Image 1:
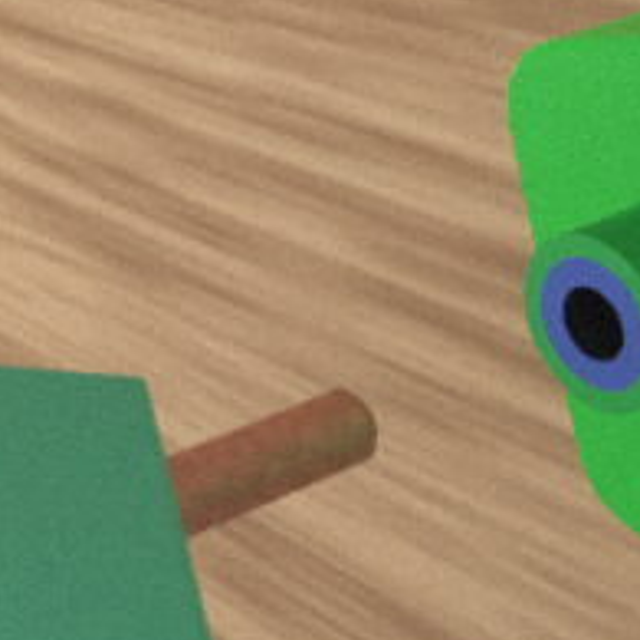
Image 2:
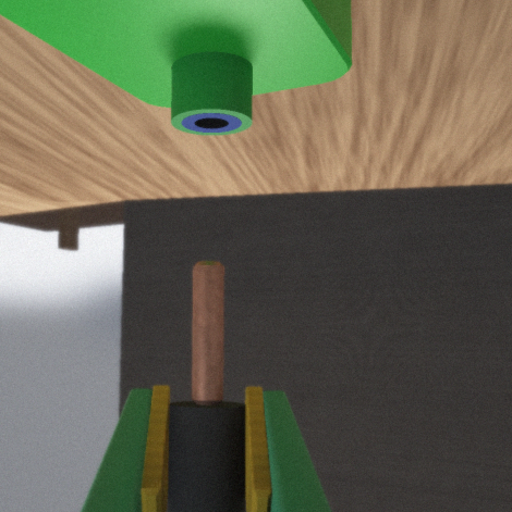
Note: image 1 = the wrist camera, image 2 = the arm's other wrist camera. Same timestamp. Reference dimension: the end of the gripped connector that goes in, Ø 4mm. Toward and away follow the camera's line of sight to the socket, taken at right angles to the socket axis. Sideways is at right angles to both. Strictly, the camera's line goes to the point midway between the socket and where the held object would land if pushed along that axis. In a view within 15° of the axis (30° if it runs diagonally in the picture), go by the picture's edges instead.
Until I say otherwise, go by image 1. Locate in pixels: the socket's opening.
(593, 323)

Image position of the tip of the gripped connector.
(358, 421)

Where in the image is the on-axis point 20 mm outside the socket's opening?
(335, 431)

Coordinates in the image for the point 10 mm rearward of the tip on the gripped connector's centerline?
(213, 482)

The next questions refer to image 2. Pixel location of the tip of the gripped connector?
(208, 262)

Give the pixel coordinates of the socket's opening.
(211, 123)

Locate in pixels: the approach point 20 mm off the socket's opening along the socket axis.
(210, 273)

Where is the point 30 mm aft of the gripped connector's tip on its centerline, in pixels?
(206, 502)

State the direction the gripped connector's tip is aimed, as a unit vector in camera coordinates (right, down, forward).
[0.01, -0.99, 0.11]

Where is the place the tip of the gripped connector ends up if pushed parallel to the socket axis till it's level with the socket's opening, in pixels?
(210, 122)

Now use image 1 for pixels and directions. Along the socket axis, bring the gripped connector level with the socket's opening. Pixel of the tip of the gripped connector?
(595, 322)

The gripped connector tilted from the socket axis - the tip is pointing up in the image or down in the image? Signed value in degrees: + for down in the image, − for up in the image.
0

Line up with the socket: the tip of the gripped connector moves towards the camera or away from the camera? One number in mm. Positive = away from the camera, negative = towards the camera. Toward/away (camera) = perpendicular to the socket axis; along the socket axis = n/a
0.2
